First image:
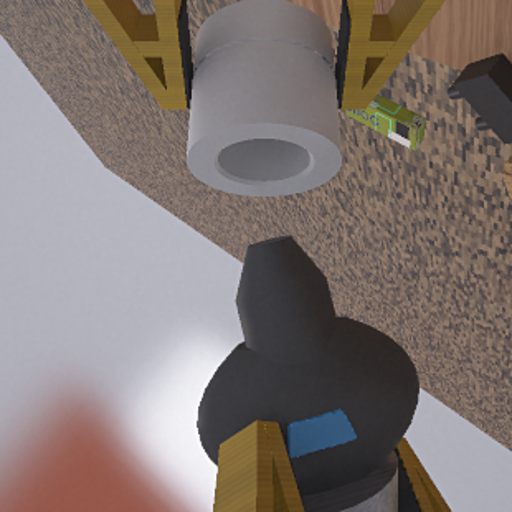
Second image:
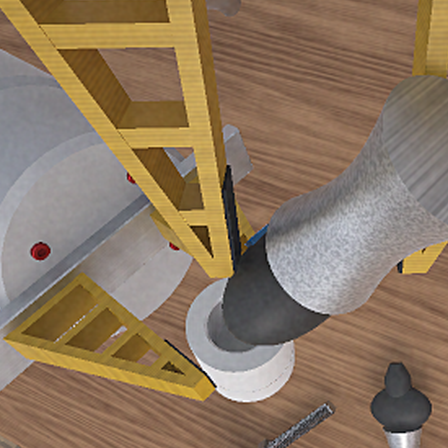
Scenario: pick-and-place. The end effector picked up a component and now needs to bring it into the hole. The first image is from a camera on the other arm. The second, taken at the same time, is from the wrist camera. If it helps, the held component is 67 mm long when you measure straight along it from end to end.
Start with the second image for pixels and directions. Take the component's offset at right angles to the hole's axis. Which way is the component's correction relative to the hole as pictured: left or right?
Left
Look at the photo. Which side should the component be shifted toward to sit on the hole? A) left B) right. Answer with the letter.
A
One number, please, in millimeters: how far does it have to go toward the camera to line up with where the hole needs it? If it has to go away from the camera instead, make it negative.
-3.4 mm
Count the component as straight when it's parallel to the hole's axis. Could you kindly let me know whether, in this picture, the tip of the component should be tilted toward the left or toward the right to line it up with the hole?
The tip should be tilted toward the right.
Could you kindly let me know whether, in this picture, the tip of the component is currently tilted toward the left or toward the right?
The tip is tilted toward the left.
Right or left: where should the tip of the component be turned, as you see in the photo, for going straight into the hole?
right
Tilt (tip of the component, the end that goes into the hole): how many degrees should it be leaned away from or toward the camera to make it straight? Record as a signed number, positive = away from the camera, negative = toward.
-15°
